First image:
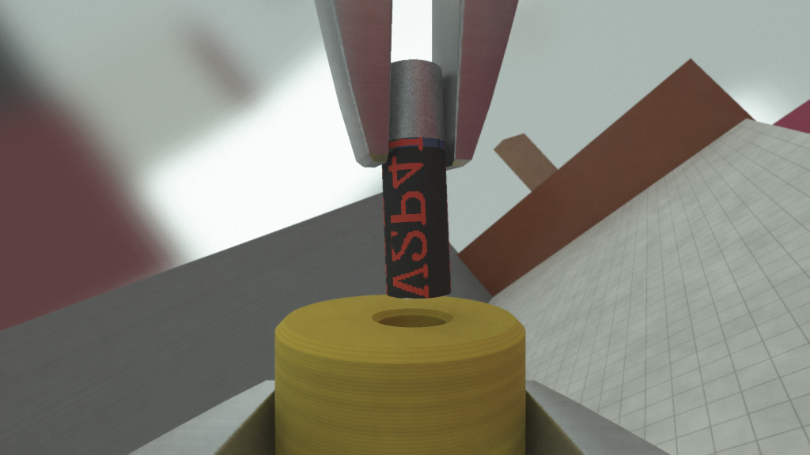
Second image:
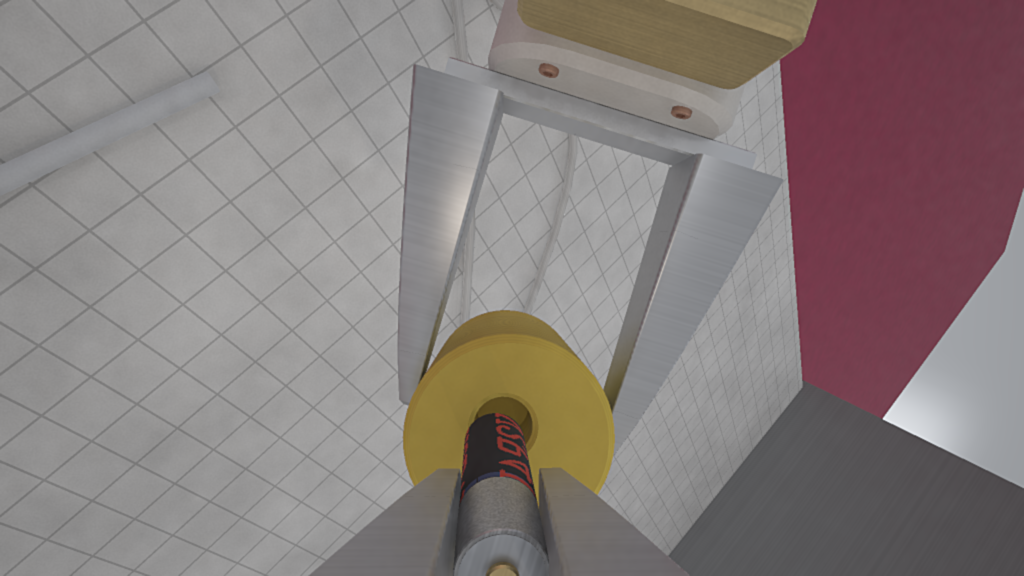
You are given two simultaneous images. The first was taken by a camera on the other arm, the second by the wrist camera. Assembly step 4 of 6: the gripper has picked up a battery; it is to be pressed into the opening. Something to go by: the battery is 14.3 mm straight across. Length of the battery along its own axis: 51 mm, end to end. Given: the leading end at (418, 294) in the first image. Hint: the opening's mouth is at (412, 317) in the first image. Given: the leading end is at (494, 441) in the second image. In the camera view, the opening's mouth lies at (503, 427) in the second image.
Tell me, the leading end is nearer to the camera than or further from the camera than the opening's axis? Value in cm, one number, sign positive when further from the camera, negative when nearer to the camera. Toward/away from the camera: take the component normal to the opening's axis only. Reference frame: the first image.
0.25
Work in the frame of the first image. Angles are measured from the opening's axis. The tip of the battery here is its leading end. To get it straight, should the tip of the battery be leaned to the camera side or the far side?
Lean it 2° to the far side.
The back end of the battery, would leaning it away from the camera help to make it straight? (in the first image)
No
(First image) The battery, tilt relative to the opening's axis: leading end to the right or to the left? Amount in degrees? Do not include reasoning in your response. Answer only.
2° right
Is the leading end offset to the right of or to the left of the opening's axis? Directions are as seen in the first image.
right
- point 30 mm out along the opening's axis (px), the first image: (412, 177)
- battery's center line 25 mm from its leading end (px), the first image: (414, 182)
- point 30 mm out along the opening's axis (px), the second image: (505, 477)
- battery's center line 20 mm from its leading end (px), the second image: (496, 480)
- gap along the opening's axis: 0.44 cm
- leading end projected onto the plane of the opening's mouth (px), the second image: (494, 435)
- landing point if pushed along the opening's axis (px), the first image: (418, 314)
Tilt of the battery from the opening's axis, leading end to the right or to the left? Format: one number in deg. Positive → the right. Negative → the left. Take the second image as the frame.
-1
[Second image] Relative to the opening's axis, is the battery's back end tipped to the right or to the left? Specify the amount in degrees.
1° right
